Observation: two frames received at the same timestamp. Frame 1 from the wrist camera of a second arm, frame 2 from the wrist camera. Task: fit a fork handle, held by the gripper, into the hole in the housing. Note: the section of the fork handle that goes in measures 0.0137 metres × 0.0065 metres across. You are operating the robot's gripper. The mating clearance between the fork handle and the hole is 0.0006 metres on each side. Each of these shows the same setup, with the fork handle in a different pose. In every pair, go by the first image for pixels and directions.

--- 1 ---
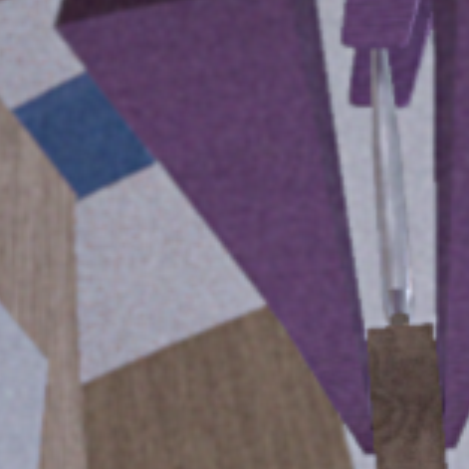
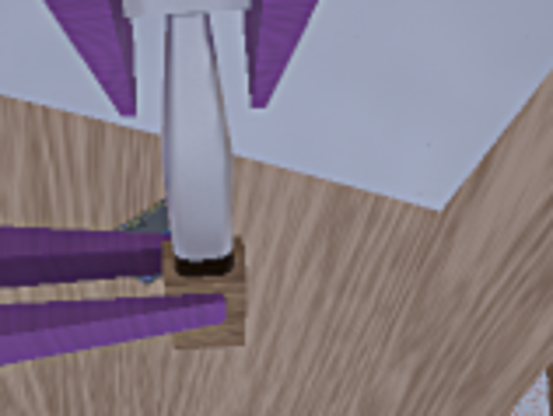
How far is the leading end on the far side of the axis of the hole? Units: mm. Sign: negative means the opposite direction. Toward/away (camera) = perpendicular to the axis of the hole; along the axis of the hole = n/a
0
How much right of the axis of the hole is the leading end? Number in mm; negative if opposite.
0
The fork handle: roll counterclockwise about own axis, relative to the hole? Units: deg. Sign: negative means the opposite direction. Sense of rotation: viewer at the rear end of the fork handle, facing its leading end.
0.0
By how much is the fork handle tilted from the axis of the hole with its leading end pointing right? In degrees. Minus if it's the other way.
0.0
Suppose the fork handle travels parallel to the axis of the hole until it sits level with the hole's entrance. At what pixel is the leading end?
(402, 349)

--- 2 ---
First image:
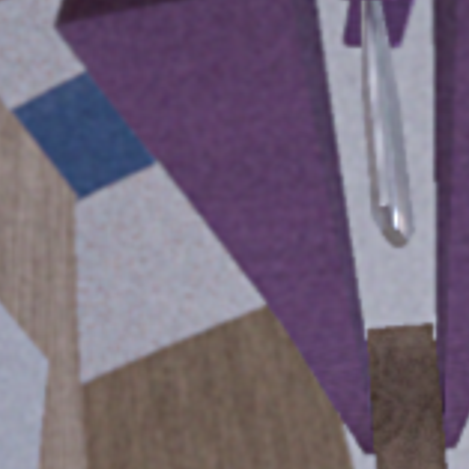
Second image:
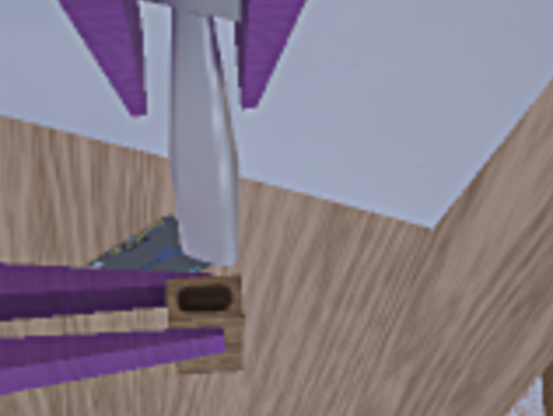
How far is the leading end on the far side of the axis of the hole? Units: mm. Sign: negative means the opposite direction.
2
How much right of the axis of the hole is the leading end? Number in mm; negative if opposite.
0
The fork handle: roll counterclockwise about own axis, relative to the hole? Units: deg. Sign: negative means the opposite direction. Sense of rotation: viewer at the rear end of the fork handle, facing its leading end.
-21.1
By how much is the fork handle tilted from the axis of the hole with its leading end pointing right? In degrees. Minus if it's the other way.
0.8
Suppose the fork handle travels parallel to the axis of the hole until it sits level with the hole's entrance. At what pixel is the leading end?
(404, 354)
